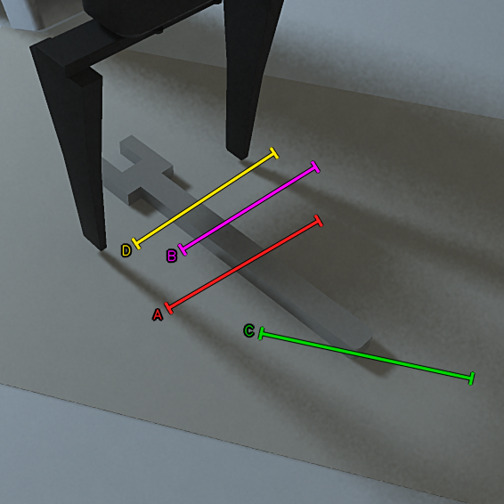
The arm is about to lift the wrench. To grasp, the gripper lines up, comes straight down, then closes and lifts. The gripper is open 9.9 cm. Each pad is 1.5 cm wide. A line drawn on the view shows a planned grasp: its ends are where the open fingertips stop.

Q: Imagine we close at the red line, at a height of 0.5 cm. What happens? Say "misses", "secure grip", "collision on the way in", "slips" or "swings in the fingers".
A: secure grip
